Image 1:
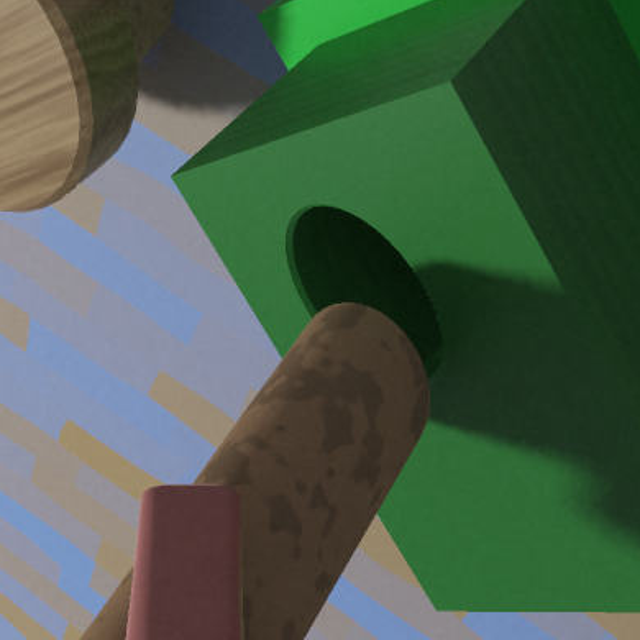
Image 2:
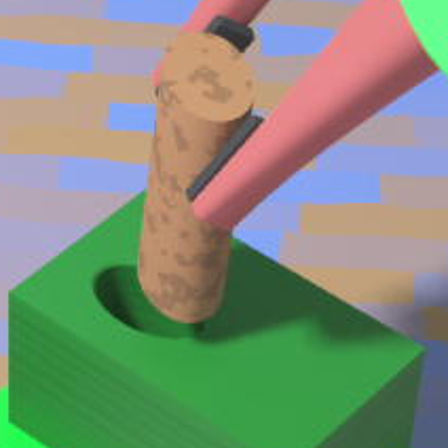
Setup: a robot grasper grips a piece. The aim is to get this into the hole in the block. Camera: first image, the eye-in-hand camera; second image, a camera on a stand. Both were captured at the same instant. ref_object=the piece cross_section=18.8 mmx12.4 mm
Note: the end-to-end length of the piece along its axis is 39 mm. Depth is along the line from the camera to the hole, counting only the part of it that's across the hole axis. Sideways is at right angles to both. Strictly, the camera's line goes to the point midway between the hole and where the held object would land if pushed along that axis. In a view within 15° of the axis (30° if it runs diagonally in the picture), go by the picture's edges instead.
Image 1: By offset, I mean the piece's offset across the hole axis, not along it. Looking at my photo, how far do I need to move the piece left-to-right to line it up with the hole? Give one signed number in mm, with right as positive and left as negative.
-4.4 mm

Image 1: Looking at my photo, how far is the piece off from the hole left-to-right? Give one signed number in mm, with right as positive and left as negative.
+4.4 mm

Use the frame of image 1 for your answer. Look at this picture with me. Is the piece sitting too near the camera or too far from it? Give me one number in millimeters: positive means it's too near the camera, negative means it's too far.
-1.3 mm

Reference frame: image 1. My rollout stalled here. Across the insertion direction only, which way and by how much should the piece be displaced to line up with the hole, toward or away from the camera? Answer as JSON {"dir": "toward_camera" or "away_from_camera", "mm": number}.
{"dir": "toward_camera", "mm": 1.3}

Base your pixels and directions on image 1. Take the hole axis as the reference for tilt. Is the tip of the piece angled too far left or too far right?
Too far left

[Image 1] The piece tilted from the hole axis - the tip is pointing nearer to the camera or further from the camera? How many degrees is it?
Nearer, 2°

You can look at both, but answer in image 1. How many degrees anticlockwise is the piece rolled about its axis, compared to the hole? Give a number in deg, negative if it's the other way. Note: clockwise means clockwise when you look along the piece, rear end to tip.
-38

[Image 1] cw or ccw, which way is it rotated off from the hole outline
cw

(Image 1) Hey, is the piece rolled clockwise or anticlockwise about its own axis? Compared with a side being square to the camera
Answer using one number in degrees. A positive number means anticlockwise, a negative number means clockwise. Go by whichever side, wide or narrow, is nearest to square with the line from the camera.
+18
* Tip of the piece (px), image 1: (362, 384)
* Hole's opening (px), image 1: (363, 299)
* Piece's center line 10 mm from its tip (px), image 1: (308, 467)
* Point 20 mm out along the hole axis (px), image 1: (245, 446)
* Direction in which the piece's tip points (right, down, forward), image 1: [0.48, -0.54, 0.69]
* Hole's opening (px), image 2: (150, 298)
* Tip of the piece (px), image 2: (180, 276)
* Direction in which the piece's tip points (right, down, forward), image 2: [-0.05, 0.74, 0.67]
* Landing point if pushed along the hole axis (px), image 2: (177, 308)
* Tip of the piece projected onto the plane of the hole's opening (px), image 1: (396, 338)
